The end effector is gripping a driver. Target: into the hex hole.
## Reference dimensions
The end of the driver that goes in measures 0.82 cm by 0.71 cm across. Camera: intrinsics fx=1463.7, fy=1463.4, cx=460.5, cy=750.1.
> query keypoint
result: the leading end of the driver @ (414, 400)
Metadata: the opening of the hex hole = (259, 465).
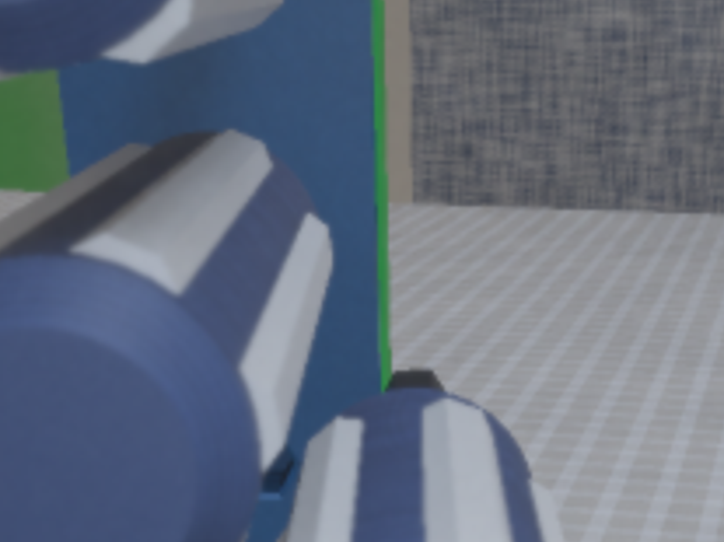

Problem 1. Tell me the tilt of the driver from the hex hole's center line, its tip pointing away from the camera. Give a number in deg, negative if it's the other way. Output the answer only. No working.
0
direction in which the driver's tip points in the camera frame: [-0.03, -0.47, 0.88]
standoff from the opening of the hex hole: 14.3 mm
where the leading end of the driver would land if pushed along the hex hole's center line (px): (414, 370)
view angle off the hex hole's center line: 18°
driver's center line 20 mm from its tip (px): (415, 452)
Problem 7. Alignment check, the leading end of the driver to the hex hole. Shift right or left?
left
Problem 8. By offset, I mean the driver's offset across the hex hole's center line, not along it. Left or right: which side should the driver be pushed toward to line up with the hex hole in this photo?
left
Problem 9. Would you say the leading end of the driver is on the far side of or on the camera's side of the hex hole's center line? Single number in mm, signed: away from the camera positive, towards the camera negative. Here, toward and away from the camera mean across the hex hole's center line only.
-15.1
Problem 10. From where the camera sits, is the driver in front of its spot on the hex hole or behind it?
in front
